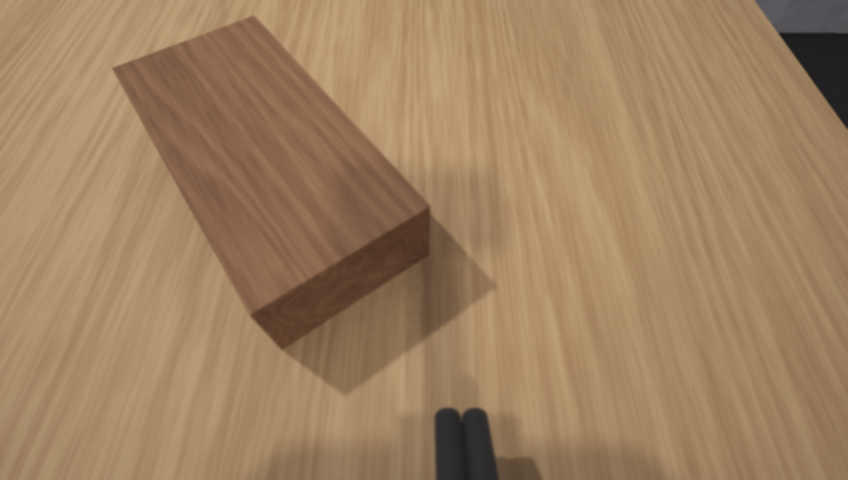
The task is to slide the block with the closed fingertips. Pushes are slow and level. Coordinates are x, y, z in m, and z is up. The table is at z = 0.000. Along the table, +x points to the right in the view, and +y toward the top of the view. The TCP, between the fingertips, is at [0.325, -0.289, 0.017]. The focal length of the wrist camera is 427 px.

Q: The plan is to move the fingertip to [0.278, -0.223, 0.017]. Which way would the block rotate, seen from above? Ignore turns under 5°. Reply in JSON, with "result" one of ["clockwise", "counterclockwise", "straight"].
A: {"result": "straight"}

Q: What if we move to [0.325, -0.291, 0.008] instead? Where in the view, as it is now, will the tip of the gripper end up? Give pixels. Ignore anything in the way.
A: [458, 431]
